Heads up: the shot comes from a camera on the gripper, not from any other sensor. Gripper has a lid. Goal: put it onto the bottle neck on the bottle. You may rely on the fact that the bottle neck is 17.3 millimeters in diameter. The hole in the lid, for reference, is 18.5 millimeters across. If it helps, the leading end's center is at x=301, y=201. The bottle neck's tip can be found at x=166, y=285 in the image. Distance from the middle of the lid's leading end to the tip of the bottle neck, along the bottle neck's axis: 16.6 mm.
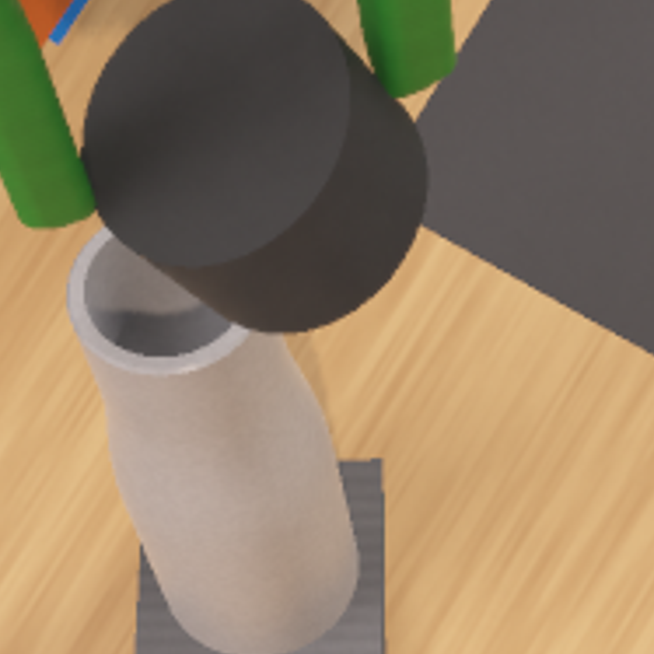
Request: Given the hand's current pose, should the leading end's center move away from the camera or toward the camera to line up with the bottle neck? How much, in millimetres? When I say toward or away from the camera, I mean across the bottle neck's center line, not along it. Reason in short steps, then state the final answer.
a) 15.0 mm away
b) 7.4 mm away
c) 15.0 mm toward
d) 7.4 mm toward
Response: Leading end at x=301, y=201, bottle neck at x=166, y=285
Gap along the axis ≈ 16.6 mm
Pushed straight on, it lands at x=327, y=321
Its miss has a component of 73.5 px toward the camera
Scale that way ≈ 10.0 px/mm
Offset = 73.5 / 10.0 = 7.4 mm
So: b
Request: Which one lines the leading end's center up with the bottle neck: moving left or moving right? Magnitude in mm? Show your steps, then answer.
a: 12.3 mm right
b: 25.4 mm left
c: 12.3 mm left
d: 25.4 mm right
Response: Leading end at x=301, y=201, bottle neck at x=166, y=285
Gap along the axis ≈ 16.6 mm
Pushed straight on, it lands at x=327, y=321
Its miss has a component of 145.3 px right
Scale that way ≈ 11.82 px/mm
Offset = 145.3 / 11.82 = 12.3 mm
So: c
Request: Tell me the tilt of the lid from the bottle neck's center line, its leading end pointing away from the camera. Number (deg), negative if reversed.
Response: 6
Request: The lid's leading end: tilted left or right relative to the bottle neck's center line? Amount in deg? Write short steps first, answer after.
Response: Leading end at x=301, y=201
10 mm back along its center line: x=239, y=146
If it were straight, that would be at x=283, y=118
The difference has a component of 49.2 px left
At about 13.71 px/mm, that's 49.2 / 13.71 = 3.6 mm
Its rear end leans asin(3.6 / 10) = 21° that way, so its leading end points right
So: Right, 21°
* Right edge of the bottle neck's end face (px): x=265, y=261
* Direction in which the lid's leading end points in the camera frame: [0.32, 0.15, 0.94]
